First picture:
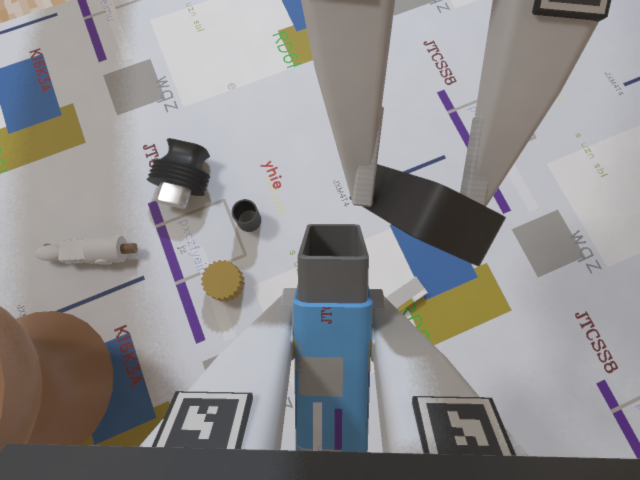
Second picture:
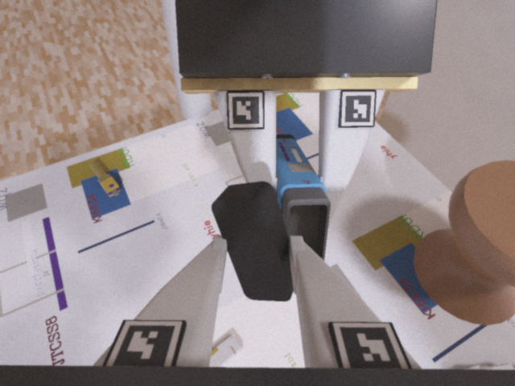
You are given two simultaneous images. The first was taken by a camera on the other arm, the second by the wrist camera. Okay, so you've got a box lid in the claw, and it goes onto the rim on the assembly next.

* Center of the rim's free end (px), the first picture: x=333, y=238
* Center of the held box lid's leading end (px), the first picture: x=404, y=227
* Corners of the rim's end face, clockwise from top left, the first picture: x=307, y=223, x=359, y=224, x=369, y=259, x=296, y=258
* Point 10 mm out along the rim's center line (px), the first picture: x=333, y=207
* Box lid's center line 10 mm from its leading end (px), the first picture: x=420, y=196
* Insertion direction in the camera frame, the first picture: [0.00, 0.97, 0.23]
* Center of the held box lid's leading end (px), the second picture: x=263, y=234
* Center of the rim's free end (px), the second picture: x=306, y=244
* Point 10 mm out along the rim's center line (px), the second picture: x=310, y=257
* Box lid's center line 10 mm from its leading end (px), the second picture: x=255, y=248
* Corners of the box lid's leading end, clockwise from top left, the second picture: x=222, y=185, x=271, y=179, x=301, y=280, x=256, y=279
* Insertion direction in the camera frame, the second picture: [-0.09, -0.44, 0.90]
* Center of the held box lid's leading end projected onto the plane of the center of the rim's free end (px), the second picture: x=262, y=227
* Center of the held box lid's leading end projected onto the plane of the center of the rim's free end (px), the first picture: x=403, y=247

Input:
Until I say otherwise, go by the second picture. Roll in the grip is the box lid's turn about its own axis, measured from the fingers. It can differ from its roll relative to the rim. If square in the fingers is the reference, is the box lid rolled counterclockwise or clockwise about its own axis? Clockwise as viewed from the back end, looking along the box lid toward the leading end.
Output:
Counterclockwise

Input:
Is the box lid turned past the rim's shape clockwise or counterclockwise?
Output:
counterclockwise

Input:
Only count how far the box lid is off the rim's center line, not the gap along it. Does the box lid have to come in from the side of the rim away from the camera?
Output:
No

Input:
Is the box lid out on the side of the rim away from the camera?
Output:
No

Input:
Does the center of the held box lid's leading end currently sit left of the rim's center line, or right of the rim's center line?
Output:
Left

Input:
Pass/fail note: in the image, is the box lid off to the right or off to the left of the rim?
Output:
Off to the left

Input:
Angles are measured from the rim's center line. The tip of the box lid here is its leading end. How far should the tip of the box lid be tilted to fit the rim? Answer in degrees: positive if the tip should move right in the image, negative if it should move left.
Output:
-25°
